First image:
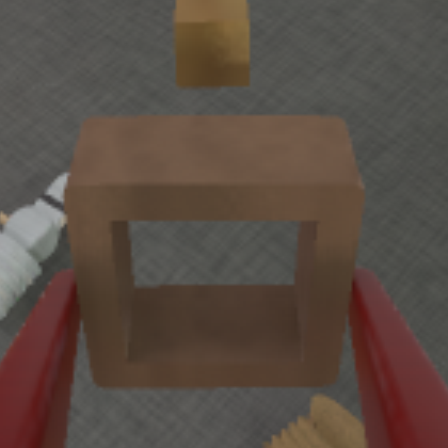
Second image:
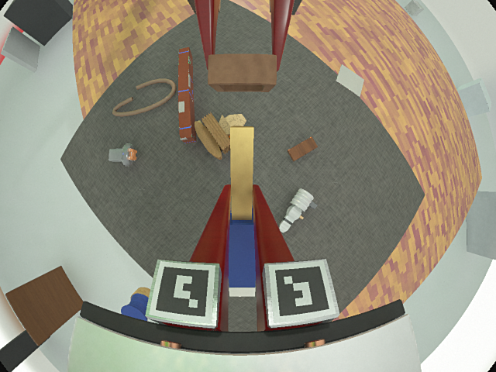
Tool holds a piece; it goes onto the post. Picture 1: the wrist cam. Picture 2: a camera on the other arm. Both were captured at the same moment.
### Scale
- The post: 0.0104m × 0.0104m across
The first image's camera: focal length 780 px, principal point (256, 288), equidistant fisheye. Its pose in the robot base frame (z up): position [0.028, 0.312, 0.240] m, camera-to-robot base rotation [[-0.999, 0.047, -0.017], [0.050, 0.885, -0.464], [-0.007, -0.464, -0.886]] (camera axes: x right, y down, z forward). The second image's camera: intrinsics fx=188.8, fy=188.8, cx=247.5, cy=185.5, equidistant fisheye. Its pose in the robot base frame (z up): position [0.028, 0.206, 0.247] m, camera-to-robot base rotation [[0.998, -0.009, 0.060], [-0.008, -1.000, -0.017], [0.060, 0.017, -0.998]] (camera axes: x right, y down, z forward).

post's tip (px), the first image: (212, 55)
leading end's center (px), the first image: (213, 221)
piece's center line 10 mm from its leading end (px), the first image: (214, 270)
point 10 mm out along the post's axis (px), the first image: (211, 86)
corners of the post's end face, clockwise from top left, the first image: (173, 22), (248, 20), (248, 86), (177, 88)
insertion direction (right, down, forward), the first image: [-0.04, -0.67, 0.74]
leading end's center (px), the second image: (242, 88)
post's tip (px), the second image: (242, 126)
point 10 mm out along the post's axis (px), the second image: (242, 105)
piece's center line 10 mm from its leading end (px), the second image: (242, 70)
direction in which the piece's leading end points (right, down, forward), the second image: [-0.01, 0.93, 0.37]
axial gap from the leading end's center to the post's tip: 21 mm
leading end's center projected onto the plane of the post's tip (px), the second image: (242, 125)
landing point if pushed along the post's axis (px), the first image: (213, 140)
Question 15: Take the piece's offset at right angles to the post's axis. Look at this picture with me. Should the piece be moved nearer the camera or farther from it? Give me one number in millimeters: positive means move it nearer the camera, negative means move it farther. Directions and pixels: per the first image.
+14 mm
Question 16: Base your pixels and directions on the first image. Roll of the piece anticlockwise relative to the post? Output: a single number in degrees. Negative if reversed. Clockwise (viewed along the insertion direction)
-1
